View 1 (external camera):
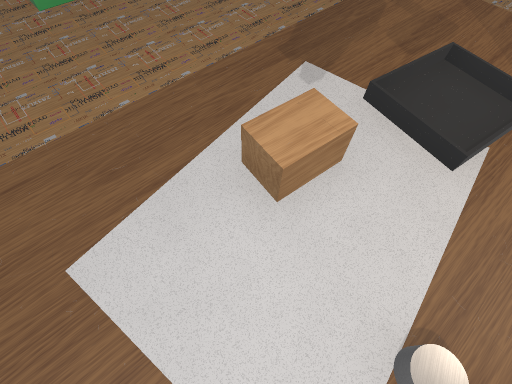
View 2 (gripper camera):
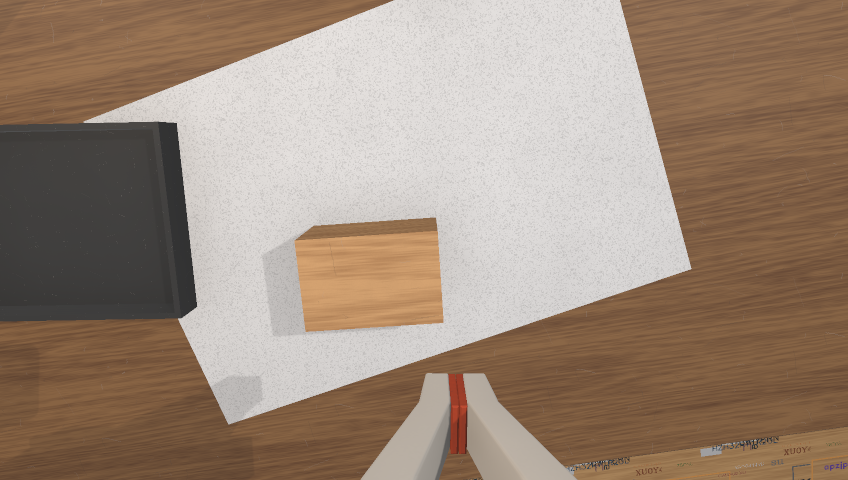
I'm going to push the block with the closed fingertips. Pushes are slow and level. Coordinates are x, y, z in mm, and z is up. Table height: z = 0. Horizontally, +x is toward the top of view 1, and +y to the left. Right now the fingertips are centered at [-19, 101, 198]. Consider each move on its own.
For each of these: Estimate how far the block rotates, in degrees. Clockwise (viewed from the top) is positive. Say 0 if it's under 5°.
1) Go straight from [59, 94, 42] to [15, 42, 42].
39
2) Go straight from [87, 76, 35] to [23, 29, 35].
40
